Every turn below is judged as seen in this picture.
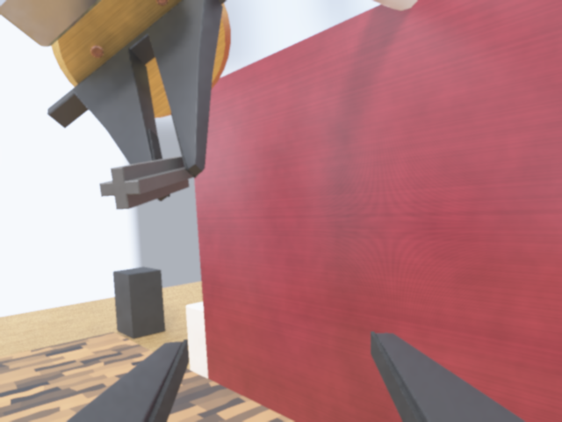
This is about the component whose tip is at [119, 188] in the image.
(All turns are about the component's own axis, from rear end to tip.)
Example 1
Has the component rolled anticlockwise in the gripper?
No

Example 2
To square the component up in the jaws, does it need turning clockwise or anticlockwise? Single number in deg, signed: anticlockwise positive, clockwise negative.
30
